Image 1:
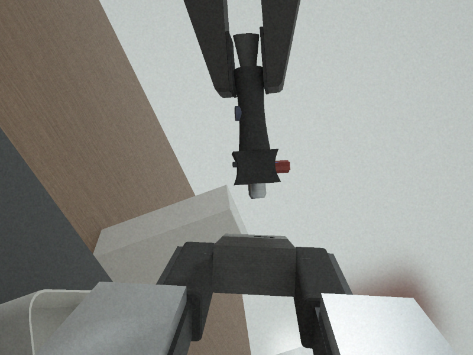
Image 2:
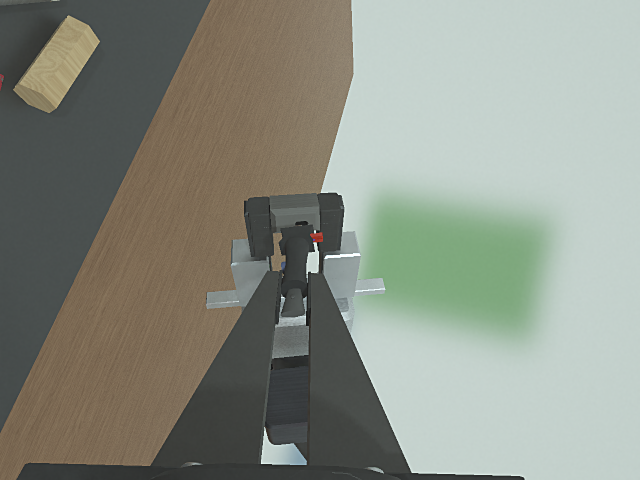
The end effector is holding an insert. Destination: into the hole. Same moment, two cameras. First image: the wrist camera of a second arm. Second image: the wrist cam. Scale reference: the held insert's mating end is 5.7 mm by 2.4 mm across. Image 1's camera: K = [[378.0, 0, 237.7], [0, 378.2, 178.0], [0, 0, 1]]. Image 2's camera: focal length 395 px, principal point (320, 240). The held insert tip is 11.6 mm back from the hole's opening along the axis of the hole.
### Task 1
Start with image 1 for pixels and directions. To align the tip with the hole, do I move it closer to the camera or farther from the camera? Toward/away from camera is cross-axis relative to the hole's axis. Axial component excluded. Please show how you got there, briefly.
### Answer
Image 1: tip at (257, 198), hole at (264, 236)
Image 2: tip at (298, 226), hole at (301, 223)
Let g be the gap along the axis, d the offset away from image 1's camera, and s the offset to the right in image 1
s ≈ -2.4 mm
In image 1 it looks 12.1 mm out along the axis: 1.0 g + 0.1 d = 12.1
In image 2 it looks 1.1 mm out along the axis: 0.54 g - 0.84 d + 0.09 s = 1.1
Solving: g = 11.5 mm, d = 5.8 mm
Final answer: Closer
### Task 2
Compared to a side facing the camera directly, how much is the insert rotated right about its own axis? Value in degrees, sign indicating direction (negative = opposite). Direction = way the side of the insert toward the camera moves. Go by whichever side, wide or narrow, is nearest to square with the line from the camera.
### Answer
+8
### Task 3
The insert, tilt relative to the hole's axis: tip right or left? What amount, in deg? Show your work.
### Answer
Tip at (257, 198)
50 mm back along its center line: (246, 45)
If it were straight, that would be at (263, 45)
The difference has a component of 16.6 px left
At about 3.06 px/mm, that's 16.6 / 3.06 = 5.4 mm
Its tail end leans asin(5.4 / 50) = 6° that way, so its tip points right
Final answer: Right, 6°
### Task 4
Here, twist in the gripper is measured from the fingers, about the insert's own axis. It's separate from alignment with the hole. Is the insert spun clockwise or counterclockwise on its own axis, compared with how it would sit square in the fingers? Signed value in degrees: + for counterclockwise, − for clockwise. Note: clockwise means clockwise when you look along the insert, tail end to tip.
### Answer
+13
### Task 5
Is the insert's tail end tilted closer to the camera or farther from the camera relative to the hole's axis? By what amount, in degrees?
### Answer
Closer, 1°
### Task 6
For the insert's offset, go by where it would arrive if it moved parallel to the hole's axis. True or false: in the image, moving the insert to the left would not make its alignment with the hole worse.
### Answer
False
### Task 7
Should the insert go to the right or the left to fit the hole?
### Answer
It should go to the right.
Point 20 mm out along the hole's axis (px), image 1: (266, 171)
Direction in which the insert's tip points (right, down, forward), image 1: [0.07, 1.00, -0.04]
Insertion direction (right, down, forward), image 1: [-0.04, 1.00, -0.05]
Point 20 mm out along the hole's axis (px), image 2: (305, 248)
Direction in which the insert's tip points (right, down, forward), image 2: [-0.01, -0.59, 0.81]
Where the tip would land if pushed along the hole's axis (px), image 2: (296, 213)
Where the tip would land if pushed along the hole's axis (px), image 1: (256, 234)
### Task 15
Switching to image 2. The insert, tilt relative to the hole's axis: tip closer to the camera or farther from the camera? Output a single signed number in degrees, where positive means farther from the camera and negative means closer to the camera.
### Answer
-1
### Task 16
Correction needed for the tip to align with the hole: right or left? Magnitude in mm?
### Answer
Right, 1.8 mm
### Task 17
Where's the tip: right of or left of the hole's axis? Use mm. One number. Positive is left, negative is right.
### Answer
+1.8
